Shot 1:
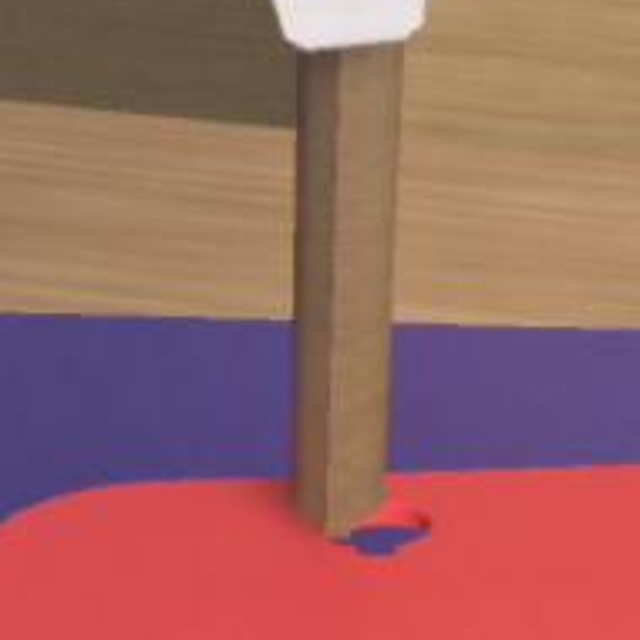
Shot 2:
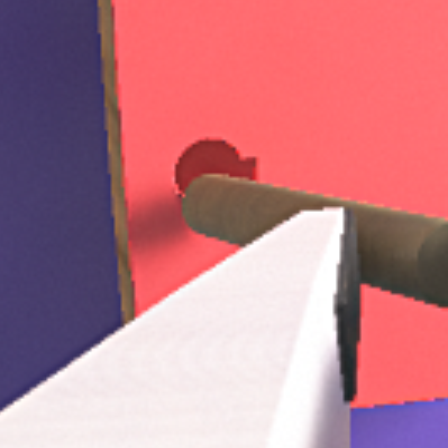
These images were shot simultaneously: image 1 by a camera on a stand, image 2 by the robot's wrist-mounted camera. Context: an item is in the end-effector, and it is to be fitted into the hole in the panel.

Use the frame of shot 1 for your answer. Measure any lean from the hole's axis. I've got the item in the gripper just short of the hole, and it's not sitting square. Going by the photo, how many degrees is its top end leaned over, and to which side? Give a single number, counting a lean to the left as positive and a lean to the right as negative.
-4.7°

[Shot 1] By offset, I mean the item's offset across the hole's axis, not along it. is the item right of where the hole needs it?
no

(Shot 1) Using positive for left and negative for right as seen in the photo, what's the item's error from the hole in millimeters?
+4 mm

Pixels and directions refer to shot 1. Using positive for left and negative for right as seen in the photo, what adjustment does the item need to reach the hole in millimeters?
-4 mm

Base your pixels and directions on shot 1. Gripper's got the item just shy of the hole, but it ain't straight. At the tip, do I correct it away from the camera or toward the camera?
Toward

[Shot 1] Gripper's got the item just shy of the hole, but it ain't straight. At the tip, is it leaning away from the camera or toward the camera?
Away
